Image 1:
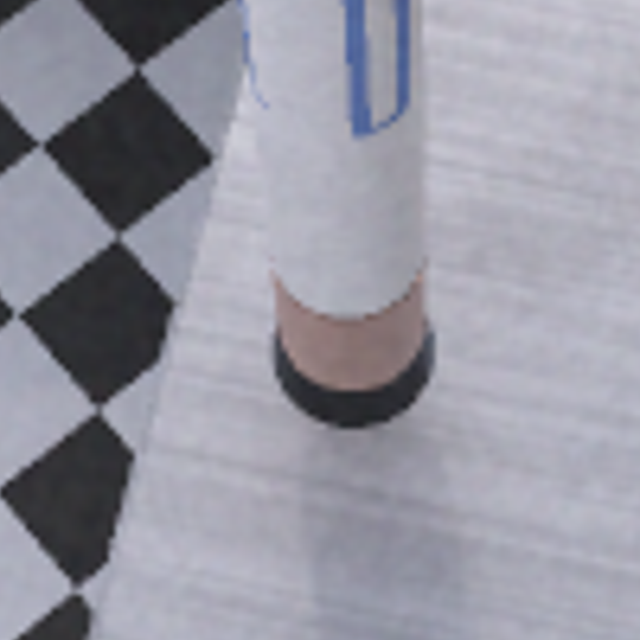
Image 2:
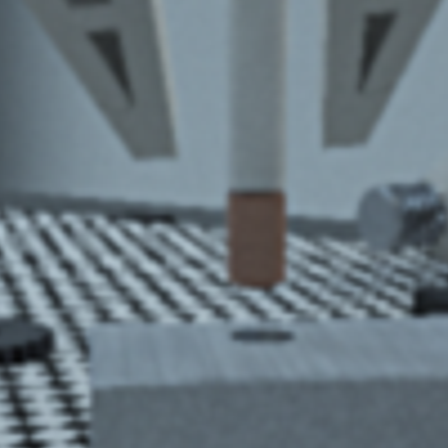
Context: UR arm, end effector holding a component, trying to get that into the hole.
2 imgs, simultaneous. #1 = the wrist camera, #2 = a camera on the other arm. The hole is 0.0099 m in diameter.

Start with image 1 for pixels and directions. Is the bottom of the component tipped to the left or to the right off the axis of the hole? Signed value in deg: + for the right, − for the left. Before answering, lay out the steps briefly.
Bottom at (352,324)
30 mm back along its center line: (341,142)
If it were straight, that would be at (341,139)
The difference has a component of 0.5 px to the left
At about 19.36 px/mm, that's 0.5 / 19.36 = 0.0 mm
Its top leans asin(0.0 / 30) = 0° that way
Answer: 0
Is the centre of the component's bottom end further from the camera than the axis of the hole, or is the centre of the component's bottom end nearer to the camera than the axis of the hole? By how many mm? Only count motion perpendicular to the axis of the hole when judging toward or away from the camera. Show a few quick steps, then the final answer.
Image 1: bottom at (352,324), hole at (353,349)
Image 2: bottom at (256,284), hole at (262,335)
Let g be the gap along the axis, d the offset away from image 1's camera, and s the offset to the right in image 1
s ≈ 0.0 mm
In image 1 it looks 1.5 mm out along the axis: 0.31 g + 0.95 d = 1.5
In image 2 it looks 7.5 mm out along the axis: 0.97 g + 0.09 d - 0.21 s = 7.5
Solving: g = 7.8 mm, d = -1.0 mm
Answer: Nearer, 1.0 mm
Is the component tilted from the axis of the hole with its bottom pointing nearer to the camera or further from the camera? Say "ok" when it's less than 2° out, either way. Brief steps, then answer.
Bottom at (352,324)
30 mm back along its center line: (341,142)
If it were straight, that would be at (341,139)
The difference has a component of 2.8 px nearer to the camera
At about 18.08 px/mm, that's 2.8 / 18.08 = 0.2 mm
Its top leans asin(0.2 / 30) = 0° that way
Answer: ok
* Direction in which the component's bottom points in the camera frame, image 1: [0.03, 0.40, 0.92]
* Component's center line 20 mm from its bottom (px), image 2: (256,147)
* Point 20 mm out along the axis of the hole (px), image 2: (263,201)
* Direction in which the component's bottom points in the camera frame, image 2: [0.00, 0.97, 0.24]
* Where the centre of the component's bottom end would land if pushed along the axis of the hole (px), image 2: (256,336)
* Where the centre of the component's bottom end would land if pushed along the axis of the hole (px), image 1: (354,365)
